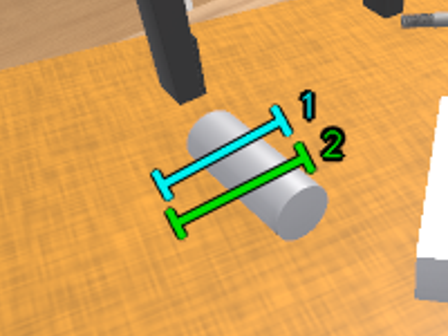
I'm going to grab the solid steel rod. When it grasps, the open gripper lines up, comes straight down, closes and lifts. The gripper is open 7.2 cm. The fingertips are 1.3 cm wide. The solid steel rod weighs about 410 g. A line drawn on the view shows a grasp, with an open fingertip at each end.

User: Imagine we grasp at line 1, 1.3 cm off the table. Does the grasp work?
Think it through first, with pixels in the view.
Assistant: Open fingertips: (162, 185) and (281, 120)
Way in: clear.
The fingers overlap it by 1.7 cm from their tips.
Width at the pads: 2.9 cm
Once gripped, the pads press on it head-on.
Weight: about 410 g
Center of mass: (255, 172), 2.6 cm horizontally from the middle of where it's gripped
The pads can hold that.
Answer: Yes.
